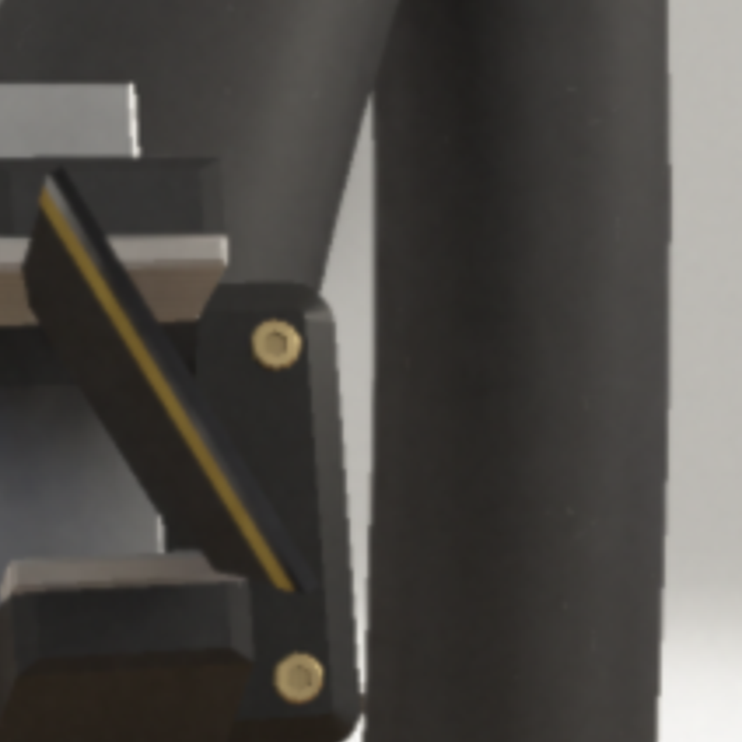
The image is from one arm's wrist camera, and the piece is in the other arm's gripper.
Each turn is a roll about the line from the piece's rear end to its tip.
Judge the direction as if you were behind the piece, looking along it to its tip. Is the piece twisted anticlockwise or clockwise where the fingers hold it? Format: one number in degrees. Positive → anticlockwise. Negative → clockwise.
-29

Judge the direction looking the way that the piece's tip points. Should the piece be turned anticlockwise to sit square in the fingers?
yes

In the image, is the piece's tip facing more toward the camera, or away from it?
toward

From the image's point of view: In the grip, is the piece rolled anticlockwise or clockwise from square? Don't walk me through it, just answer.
anticlockwise
